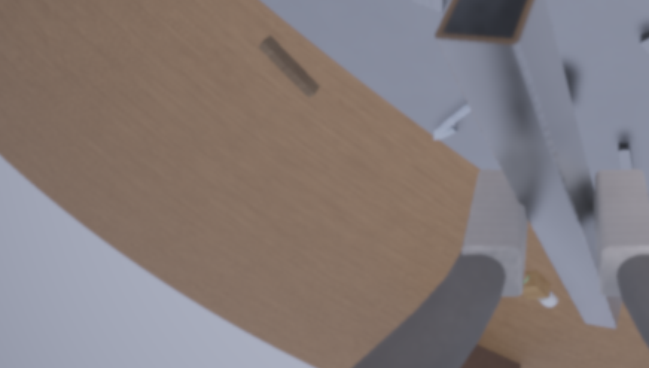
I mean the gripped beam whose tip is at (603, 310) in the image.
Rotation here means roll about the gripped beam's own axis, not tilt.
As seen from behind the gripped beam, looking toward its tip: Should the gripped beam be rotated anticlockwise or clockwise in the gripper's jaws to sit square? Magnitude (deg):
14° anticlockwise

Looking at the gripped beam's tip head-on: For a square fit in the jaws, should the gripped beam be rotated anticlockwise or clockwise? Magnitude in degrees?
14° clockwise

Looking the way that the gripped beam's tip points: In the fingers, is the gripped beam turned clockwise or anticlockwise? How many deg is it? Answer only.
14° clockwise
